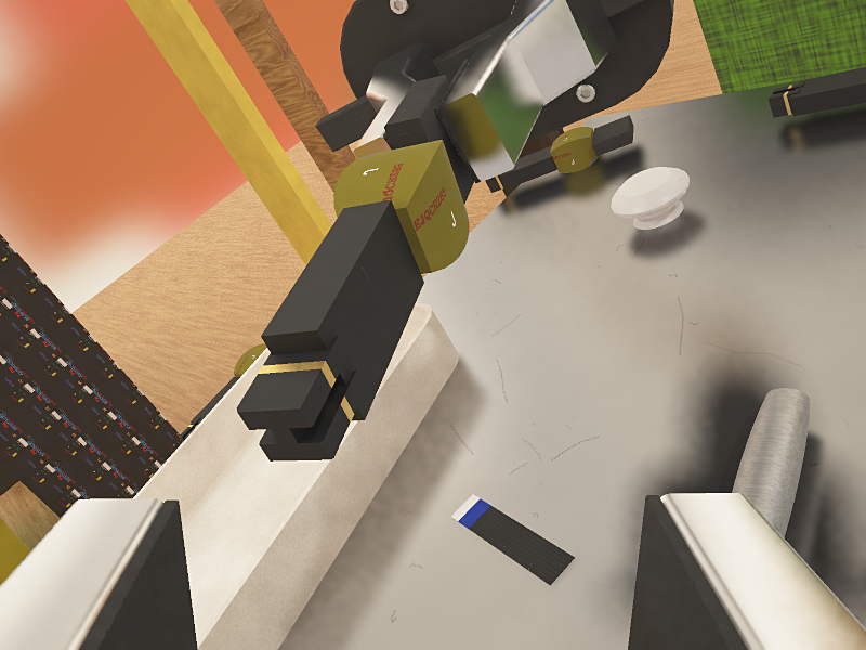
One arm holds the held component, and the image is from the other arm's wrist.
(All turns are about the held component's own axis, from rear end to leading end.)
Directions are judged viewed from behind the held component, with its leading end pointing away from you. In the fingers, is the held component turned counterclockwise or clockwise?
Counterclockwise
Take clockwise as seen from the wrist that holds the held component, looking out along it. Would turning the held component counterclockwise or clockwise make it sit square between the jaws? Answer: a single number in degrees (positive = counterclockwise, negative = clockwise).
-13
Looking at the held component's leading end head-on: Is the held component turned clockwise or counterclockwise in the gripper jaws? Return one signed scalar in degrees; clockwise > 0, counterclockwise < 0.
+13
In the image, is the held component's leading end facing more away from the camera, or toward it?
Toward
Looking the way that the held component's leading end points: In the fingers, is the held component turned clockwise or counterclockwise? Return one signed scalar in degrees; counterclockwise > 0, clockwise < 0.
+13
